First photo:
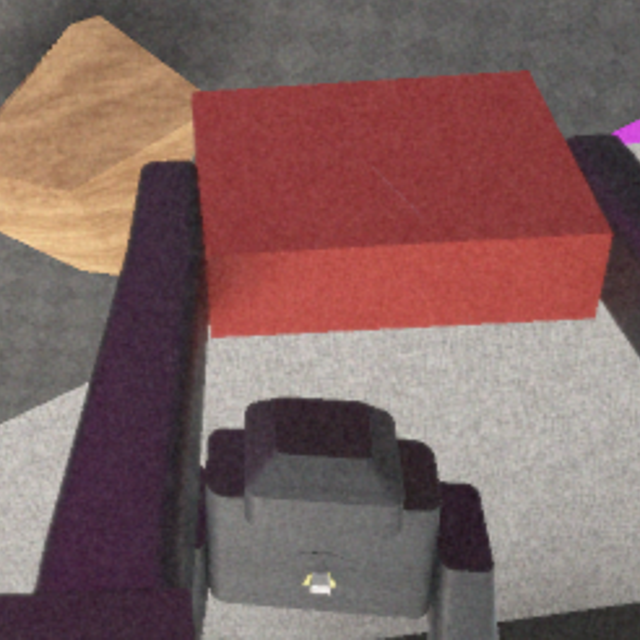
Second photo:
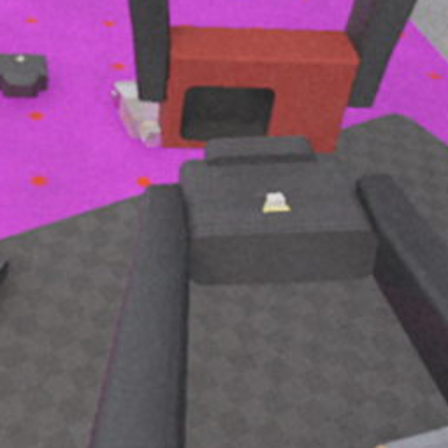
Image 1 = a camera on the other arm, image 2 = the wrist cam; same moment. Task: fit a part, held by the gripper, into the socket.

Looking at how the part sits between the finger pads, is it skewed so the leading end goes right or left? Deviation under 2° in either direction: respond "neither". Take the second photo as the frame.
neither

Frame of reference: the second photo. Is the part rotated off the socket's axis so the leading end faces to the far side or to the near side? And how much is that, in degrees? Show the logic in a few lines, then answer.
Leading end at (251, 156)
30 mm back along its center line: (278, 245)
If it were straight, that would be at (280, 255)
The difference has a component of 10.0 px to the near side
At about 3.6 px/mm, that's 10.0 / 3.6 = 2.8 mm
Its rear end leans asin(2.8 / 30) = 5° that way, so its leading end points to the far side
=> 5° to the far side

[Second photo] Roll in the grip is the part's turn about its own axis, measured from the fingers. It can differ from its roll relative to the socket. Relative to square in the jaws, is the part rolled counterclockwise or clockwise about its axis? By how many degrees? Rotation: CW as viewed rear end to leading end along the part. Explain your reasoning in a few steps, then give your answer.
Across its leading end, its midline runs from (221, 157) to (282, 154)
Square in the fingers, that would run from (221, 157) to (282, 154)
So it's rolled about 0°
=> 0°

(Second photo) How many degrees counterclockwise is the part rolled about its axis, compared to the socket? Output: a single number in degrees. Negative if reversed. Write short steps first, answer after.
Across its leading end, its midline runs from (221, 157) to (282, 154)
Matched to the socket, that would run from (221, 154) to (282, 157)
So it's rolled about 6° counterclockwise
=> 6

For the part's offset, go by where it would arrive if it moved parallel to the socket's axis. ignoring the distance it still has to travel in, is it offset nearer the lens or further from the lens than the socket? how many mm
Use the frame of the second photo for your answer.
nearer the lens, 9.8 mm

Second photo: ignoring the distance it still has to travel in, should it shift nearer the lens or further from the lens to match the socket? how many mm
further from the lens, 9.8 mm
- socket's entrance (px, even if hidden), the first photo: (315, 230)
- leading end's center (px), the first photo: (322, 426)
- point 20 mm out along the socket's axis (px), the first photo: (314, 325)
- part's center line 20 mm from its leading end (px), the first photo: (318, 516)
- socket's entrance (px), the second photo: (226, 114)
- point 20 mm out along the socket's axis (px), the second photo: (239, 163)
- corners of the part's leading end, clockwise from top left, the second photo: (221, 138), (283, 135), (281, 173), (220, 175)
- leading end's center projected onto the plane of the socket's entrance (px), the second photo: (230, 82)
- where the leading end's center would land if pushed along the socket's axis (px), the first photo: (324, 288)

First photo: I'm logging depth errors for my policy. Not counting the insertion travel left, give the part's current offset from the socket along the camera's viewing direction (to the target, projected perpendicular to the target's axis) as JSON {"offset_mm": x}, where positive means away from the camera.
{"offset_mm": -10.3}

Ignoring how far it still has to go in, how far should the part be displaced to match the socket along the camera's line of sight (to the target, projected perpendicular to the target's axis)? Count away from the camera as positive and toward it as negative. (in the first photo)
+10.3 mm

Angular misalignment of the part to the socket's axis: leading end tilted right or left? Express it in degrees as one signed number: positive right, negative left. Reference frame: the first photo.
1
